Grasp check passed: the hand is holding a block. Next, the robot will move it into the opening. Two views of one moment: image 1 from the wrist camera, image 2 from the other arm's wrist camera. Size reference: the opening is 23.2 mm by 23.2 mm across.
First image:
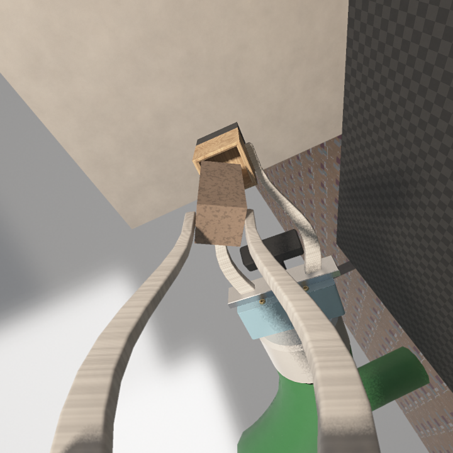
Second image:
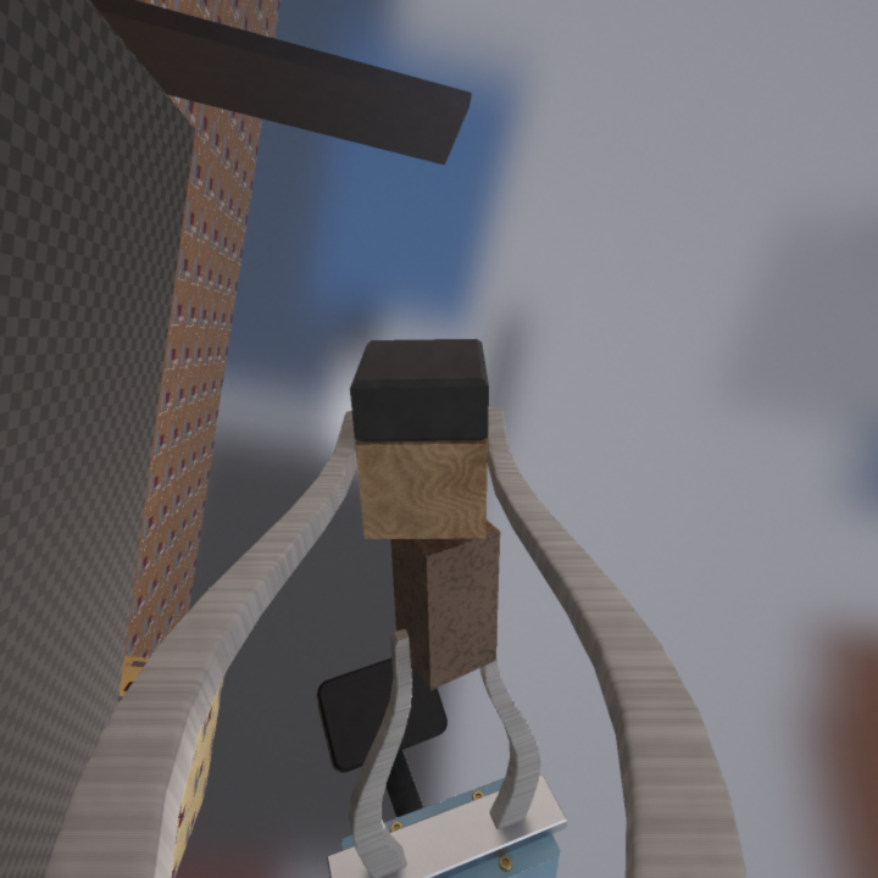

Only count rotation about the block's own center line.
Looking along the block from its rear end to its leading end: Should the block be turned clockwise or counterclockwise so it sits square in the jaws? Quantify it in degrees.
counterclockwise, 10°
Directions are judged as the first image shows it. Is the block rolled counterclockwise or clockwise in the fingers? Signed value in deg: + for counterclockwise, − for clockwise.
-10
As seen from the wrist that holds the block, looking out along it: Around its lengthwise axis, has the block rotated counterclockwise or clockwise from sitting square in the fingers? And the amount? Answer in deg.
clockwise, 10°
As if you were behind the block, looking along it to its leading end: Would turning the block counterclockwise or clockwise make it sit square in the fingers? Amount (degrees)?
counterclockwise, 10°
